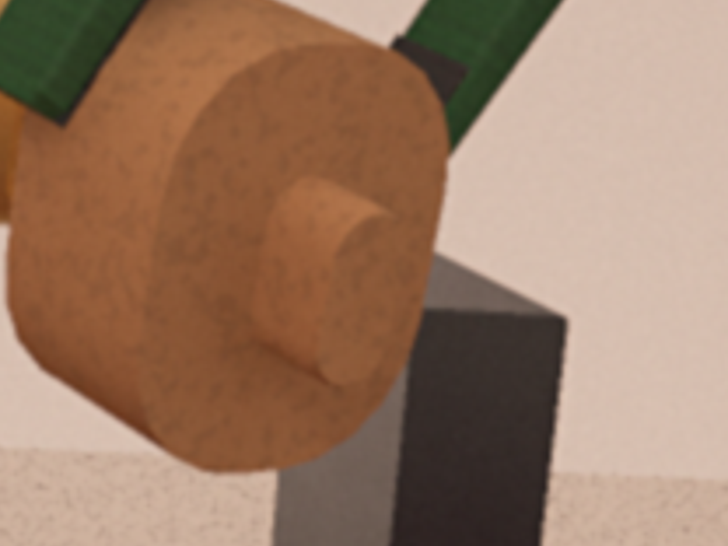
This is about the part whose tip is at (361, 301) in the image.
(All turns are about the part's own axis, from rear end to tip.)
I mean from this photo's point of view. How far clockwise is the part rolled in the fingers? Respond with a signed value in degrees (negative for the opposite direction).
-32
